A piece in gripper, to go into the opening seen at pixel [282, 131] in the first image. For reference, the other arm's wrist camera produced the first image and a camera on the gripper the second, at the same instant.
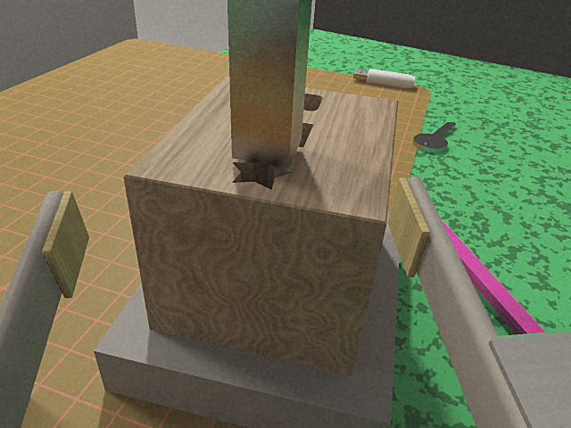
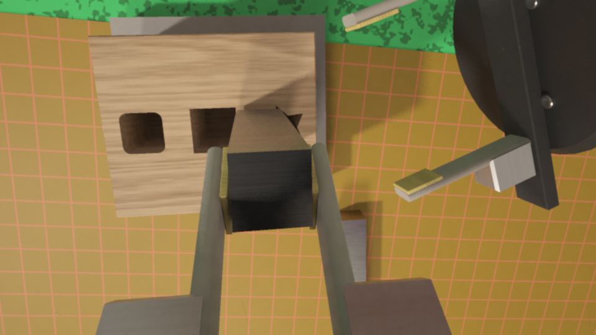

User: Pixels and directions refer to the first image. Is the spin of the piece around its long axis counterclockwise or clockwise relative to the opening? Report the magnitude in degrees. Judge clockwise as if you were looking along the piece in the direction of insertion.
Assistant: 0°

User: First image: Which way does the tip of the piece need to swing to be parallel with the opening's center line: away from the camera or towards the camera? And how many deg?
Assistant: towards, 2°

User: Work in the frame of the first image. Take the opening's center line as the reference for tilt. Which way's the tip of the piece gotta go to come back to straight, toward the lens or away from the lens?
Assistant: Toward

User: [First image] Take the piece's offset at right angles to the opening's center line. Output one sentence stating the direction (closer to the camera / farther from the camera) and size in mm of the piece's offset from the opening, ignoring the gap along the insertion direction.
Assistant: The piece is 15.5 mm closer to the camera.

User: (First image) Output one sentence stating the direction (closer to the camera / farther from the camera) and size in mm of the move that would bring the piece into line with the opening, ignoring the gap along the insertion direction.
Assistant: Move it 15.5 mm farther from the camera.

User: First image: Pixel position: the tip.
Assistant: (267, 148)

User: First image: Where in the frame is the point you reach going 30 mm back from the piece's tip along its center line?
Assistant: (271, 32)

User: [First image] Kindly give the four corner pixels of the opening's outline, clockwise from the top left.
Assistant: (263, 116), (313, 124), (303, 147), (248, 138)

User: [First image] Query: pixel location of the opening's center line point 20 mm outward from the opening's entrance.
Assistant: (286, 63)

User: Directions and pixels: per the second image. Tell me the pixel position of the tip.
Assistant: (259, 130)

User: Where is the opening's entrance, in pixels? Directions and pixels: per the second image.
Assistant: (214, 130)

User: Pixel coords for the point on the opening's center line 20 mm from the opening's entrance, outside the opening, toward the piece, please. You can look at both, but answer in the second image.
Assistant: (206, 141)

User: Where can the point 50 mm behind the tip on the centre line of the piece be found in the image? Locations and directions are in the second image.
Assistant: (266, 164)

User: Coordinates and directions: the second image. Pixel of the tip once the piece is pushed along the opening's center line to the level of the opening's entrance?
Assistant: (259, 129)

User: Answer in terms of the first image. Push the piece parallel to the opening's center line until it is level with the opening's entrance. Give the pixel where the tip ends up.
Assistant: (267, 155)
